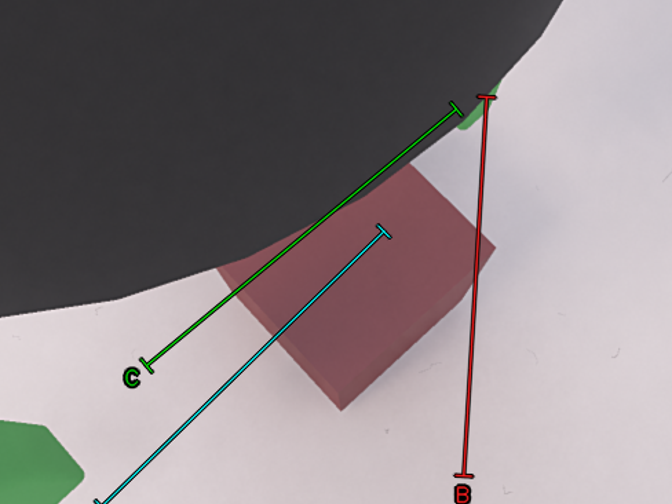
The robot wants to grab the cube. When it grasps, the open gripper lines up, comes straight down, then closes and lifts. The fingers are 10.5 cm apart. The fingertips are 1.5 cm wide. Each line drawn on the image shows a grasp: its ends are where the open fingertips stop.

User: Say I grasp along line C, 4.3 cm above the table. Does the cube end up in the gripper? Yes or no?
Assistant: Yes
